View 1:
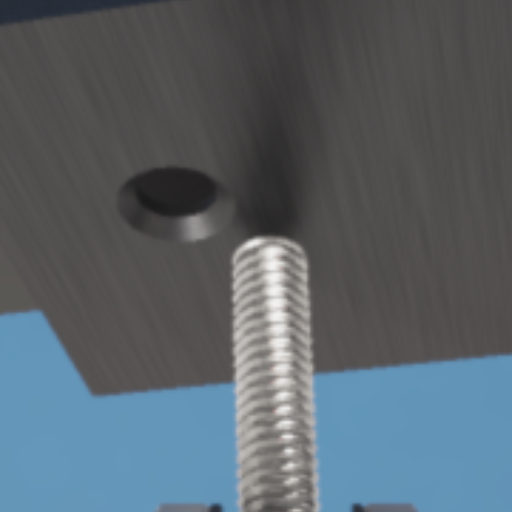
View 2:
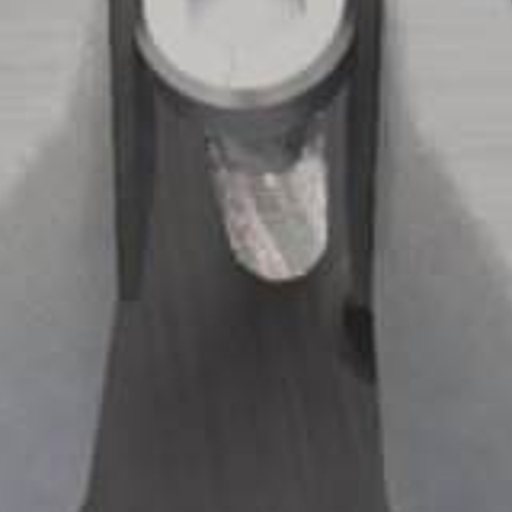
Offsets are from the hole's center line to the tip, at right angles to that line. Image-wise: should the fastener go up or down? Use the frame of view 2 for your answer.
Down
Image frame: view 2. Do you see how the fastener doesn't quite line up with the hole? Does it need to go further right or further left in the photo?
It needs to go further right.
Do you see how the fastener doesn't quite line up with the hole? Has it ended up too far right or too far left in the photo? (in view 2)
It's ended up too far left.
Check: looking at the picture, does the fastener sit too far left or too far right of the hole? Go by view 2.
Too far left
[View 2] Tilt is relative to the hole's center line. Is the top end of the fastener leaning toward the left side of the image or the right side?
Left side
